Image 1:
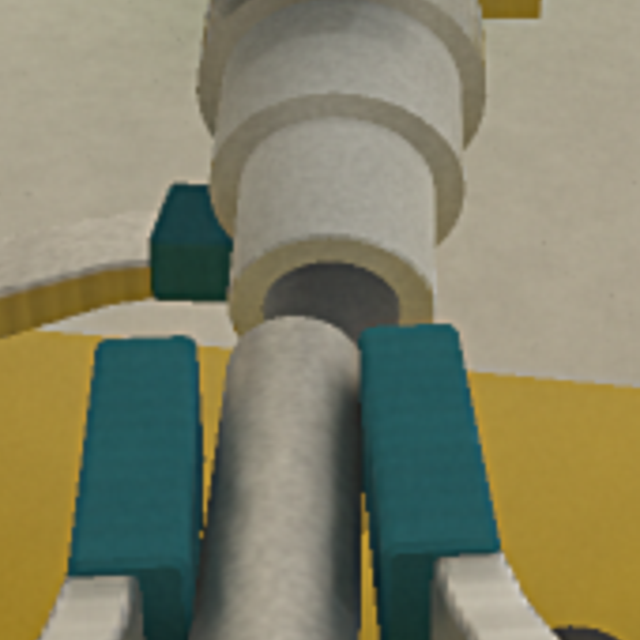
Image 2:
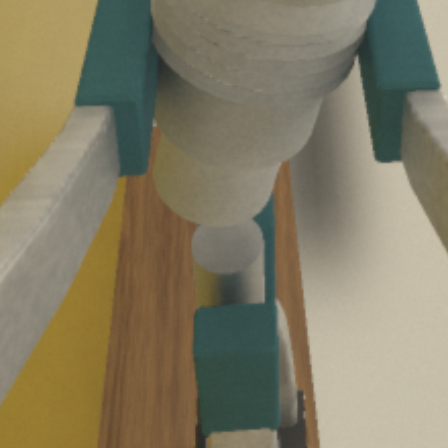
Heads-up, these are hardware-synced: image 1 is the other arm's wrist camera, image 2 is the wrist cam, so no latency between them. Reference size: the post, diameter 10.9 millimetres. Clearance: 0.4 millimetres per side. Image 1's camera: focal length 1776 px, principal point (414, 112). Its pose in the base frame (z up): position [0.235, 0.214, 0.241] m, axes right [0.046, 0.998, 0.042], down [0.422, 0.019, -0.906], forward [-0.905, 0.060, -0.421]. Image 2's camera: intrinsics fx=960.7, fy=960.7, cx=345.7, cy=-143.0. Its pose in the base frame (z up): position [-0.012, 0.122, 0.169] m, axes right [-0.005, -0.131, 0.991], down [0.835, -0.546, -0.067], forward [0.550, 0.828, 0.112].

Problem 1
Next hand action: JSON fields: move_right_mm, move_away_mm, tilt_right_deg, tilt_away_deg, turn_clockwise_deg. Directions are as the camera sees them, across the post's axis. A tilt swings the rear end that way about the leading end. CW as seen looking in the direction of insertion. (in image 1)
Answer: {"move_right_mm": -2.6, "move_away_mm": -1.5, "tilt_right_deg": 0, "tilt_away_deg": 13, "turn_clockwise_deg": 0}
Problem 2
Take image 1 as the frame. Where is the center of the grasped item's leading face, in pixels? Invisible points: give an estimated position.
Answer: (331, 311)
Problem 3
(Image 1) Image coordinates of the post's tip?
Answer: (295, 375)
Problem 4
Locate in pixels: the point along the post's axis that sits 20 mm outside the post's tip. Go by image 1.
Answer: (306, 244)
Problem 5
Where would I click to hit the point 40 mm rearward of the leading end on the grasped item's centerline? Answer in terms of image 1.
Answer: (344, 27)
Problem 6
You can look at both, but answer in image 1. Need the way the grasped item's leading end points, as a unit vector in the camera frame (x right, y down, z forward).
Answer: [0.00, 0.64, -0.77]
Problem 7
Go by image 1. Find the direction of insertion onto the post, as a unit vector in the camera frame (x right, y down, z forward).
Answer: [0.01, 0.45, -0.90]
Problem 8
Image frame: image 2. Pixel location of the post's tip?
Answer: (227, 242)
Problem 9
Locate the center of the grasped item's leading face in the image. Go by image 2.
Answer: (213, 177)
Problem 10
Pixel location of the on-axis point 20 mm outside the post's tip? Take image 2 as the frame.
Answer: (222, 150)
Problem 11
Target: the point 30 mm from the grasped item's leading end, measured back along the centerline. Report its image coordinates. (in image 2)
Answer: (255, 23)
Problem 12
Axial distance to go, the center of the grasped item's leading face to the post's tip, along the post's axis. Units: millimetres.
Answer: 12 mm
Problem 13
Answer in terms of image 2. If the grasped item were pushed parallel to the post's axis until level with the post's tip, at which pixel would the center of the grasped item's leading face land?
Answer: (216, 229)
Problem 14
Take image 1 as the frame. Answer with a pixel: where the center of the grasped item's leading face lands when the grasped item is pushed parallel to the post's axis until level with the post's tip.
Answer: (327, 392)
